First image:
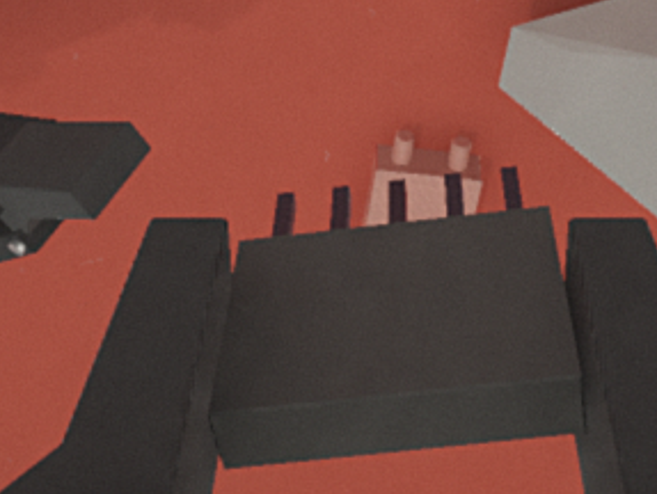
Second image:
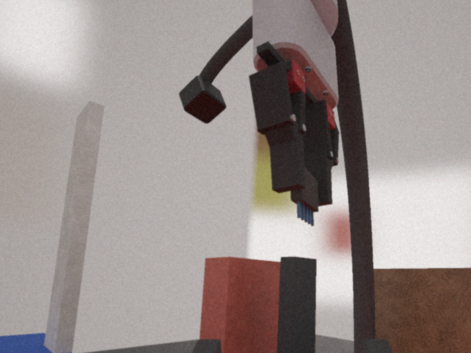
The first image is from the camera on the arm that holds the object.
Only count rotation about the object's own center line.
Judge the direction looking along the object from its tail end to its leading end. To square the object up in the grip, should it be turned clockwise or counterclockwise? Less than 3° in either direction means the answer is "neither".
clockwise
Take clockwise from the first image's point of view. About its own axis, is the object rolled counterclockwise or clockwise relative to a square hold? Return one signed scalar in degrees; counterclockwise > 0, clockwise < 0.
+8
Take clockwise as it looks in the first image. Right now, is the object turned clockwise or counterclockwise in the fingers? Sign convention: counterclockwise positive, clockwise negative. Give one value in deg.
+8
